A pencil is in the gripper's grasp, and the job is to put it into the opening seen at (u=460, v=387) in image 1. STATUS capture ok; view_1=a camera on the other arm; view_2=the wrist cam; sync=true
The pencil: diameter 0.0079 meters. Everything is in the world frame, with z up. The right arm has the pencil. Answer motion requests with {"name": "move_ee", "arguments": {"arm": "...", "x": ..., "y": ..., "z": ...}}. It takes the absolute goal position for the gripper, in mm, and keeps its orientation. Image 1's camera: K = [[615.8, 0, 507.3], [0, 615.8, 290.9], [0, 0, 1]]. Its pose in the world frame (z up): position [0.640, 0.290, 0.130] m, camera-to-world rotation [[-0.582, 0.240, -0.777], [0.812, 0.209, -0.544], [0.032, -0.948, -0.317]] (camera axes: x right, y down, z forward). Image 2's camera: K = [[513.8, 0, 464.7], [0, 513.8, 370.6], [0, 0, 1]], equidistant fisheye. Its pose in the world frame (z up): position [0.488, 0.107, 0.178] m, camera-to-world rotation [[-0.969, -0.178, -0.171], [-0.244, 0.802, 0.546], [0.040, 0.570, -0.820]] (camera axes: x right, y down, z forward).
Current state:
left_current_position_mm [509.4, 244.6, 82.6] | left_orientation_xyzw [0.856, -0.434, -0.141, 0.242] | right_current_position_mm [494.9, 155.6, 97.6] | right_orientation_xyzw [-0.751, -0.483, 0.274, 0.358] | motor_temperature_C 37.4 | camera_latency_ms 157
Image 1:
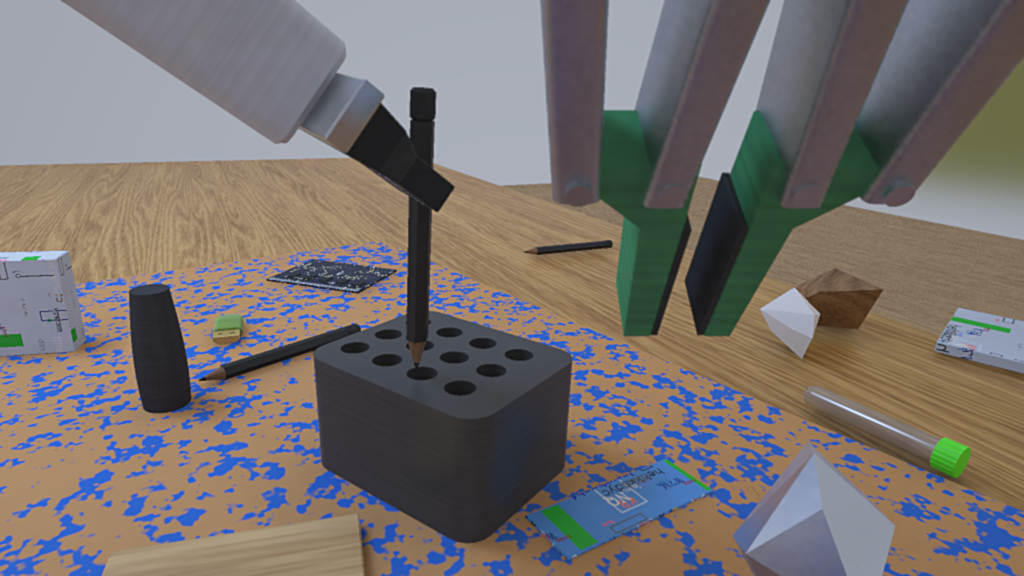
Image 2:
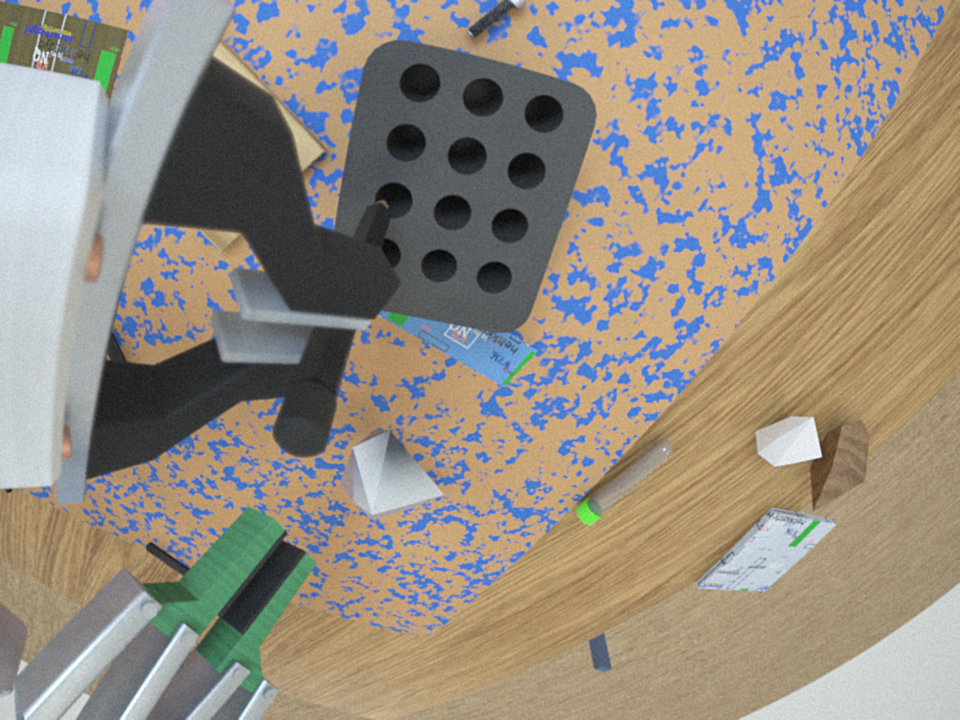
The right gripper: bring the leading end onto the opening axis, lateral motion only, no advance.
{"name": "move_ee", "arguments": {"arm": "right", "x": 492.2, "y": 173.5, "z": 97.6}}
